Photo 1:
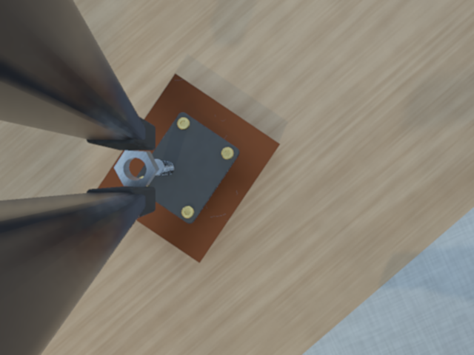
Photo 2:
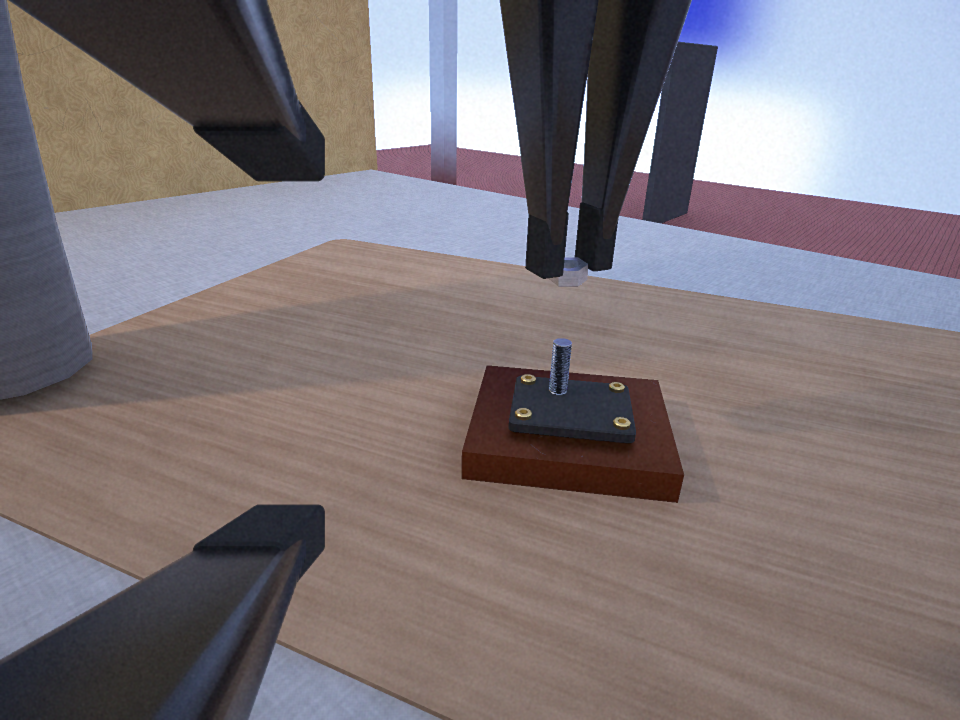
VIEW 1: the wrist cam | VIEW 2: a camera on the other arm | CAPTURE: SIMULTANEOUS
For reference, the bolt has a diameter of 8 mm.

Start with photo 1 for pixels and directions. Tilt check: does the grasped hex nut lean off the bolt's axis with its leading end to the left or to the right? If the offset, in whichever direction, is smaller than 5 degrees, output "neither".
neither
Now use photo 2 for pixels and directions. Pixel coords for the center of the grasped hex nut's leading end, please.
(568, 280)
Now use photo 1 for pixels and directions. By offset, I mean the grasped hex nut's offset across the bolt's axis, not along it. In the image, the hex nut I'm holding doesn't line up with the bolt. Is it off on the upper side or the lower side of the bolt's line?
lower
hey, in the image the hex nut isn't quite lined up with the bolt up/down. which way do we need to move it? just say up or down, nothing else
up
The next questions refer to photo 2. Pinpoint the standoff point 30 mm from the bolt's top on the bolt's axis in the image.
(569, 272)
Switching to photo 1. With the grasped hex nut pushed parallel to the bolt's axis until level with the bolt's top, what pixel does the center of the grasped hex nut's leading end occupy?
(158, 169)
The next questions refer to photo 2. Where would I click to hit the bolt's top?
(562, 341)
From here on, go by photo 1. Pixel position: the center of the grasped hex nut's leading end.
(140, 167)
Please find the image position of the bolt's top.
(155, 167)
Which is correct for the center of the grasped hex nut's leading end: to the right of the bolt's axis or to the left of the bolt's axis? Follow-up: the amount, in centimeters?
right, 0.1 cm
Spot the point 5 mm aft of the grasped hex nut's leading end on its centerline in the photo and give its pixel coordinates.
(136, 168)
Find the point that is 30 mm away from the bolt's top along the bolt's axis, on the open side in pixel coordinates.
(134, 164)
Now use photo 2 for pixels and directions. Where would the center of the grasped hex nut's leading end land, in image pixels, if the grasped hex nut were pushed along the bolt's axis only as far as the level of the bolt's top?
(562, 343)
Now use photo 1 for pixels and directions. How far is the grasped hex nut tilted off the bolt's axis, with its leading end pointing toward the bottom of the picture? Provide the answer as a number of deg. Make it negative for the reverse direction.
-6
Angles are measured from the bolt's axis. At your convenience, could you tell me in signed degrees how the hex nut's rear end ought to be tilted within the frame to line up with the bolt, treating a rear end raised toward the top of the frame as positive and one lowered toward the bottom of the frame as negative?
+6°
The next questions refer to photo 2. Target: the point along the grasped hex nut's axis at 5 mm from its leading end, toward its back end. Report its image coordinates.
(568, 268)
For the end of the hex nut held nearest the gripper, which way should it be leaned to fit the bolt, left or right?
right
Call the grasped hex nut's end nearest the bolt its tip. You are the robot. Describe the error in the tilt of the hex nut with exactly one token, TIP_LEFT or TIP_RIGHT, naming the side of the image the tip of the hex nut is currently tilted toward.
TIP_RIGHT
